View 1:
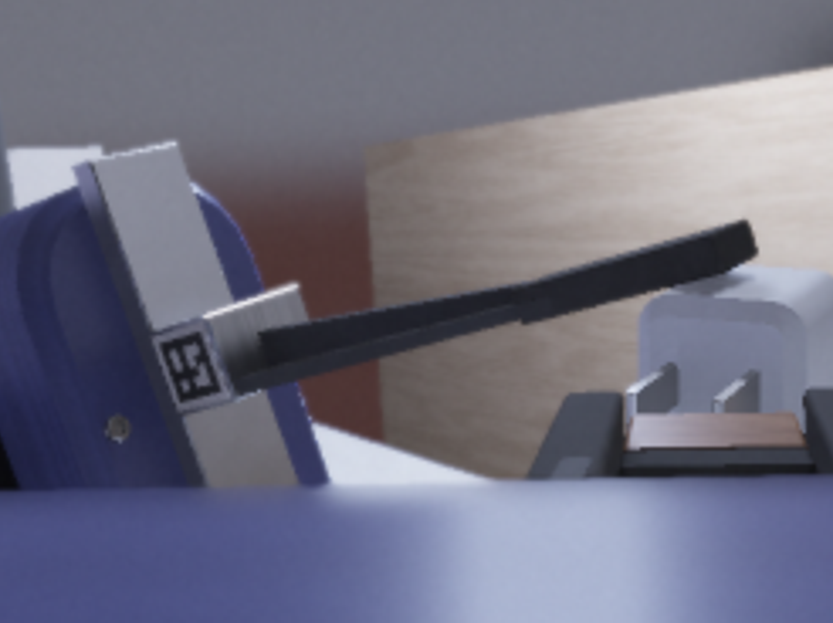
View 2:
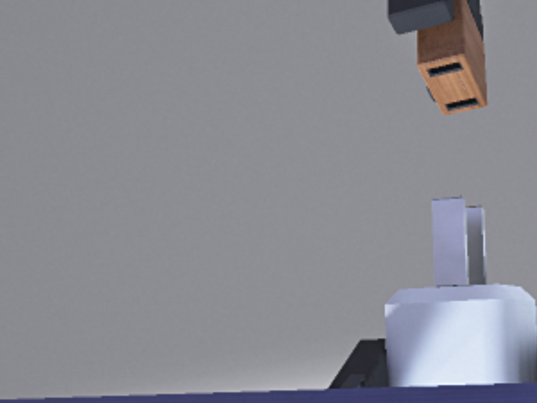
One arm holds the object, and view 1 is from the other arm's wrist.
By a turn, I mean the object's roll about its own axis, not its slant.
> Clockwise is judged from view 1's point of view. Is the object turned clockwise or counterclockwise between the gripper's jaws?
Clockwise
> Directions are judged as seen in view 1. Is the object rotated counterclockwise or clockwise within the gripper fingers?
Clockwise
